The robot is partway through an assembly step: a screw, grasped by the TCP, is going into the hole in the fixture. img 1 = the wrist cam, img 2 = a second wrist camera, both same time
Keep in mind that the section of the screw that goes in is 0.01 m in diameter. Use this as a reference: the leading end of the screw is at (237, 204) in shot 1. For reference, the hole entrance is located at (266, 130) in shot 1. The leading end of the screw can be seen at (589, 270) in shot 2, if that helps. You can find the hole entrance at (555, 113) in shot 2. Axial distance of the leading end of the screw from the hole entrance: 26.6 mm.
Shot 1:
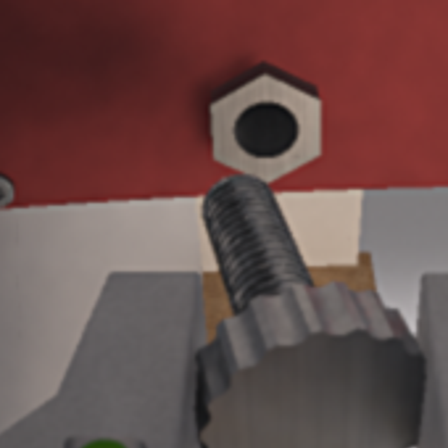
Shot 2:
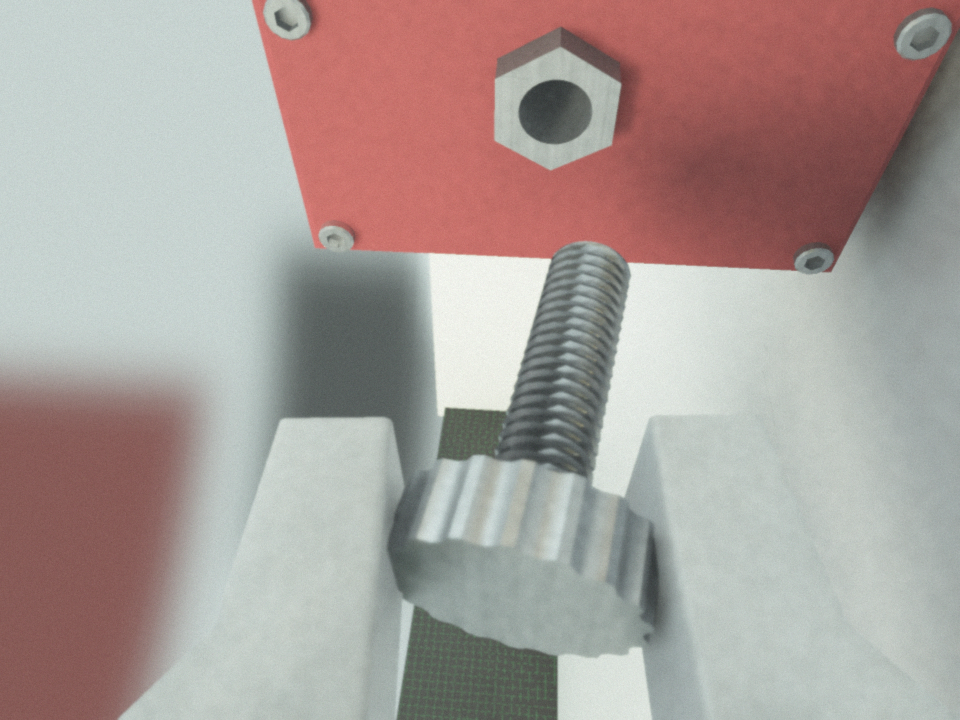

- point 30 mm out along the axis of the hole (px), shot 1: (275, 239)
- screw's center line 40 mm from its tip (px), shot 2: (513, 592)
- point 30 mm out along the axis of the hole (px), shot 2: (551, 267)
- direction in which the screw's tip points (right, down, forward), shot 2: [0.25, -0.76, 0.59]
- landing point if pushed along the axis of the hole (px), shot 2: (586, 136)
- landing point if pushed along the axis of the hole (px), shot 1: (235, 111)
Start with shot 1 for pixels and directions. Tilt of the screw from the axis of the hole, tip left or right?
left
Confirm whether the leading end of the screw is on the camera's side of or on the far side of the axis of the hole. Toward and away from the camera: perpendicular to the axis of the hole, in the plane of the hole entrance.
camera's side
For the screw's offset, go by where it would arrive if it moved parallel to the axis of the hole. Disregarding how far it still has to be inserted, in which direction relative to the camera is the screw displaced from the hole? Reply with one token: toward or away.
toward
